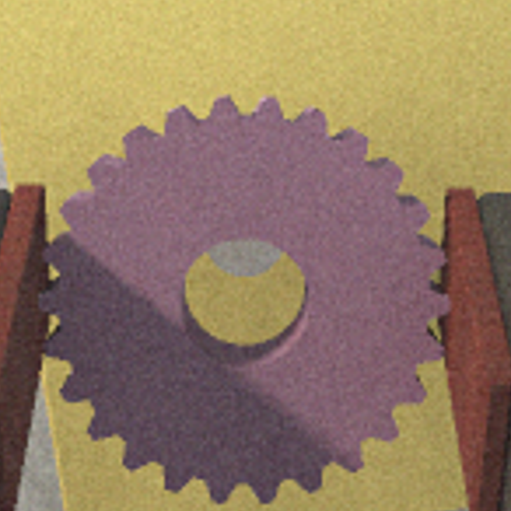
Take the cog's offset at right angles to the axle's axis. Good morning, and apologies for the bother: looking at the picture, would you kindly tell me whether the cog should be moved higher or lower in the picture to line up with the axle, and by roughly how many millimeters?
Lower, by 2 mm
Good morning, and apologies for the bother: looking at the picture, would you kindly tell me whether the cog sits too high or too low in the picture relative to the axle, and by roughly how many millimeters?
Too high, by 2 mm
